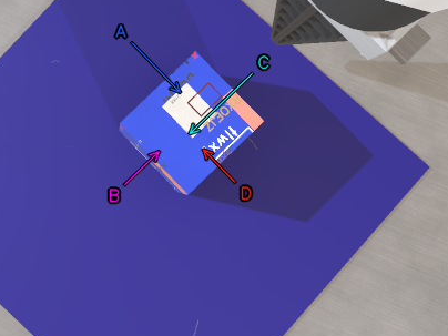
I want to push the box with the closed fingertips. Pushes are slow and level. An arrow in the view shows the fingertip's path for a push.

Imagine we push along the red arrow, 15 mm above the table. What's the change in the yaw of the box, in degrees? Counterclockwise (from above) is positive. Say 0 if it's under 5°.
0
